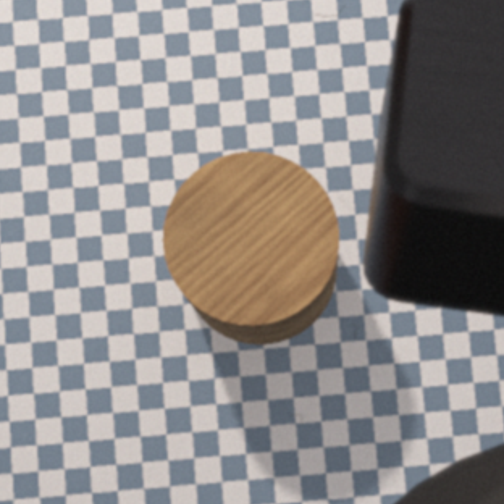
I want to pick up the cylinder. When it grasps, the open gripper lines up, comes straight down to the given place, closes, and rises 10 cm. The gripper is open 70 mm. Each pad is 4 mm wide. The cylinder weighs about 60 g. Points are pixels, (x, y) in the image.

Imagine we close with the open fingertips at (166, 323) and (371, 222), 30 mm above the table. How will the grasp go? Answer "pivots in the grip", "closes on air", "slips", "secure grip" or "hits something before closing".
secure grip
